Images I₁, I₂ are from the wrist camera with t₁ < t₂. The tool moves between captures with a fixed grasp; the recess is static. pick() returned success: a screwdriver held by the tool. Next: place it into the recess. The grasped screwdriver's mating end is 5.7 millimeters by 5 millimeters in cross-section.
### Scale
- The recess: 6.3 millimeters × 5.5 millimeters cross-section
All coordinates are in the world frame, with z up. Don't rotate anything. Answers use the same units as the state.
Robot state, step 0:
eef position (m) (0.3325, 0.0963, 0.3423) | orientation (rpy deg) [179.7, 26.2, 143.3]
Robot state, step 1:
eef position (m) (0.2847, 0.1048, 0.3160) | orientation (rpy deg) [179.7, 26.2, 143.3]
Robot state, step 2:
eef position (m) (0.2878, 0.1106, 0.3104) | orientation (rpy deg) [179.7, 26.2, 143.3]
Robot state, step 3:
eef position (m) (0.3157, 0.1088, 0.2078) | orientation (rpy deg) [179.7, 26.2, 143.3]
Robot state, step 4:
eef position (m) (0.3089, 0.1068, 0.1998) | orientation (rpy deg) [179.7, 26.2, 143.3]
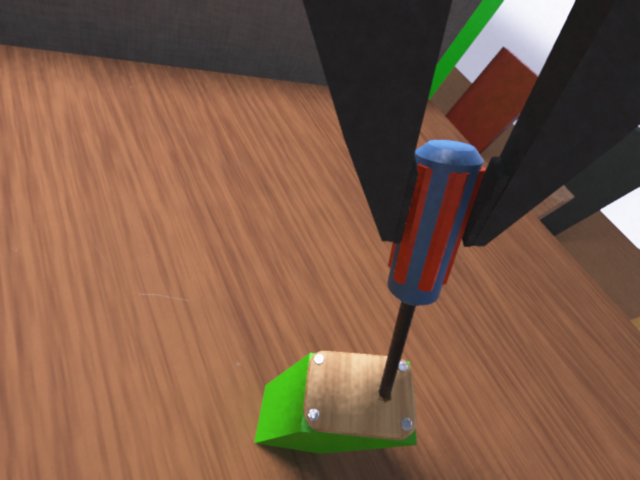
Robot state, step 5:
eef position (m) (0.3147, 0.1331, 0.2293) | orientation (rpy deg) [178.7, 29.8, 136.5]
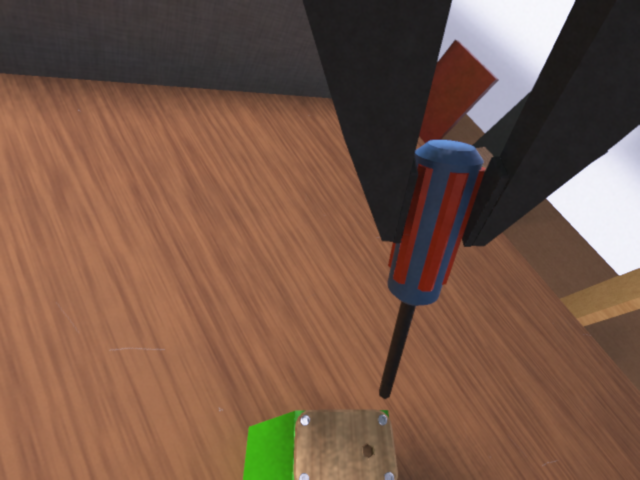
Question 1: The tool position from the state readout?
(0.3147, 0.1331, 0.2293)
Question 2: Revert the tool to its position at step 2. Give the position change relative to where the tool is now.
(-0.0269, -0.0225, 0.0811)
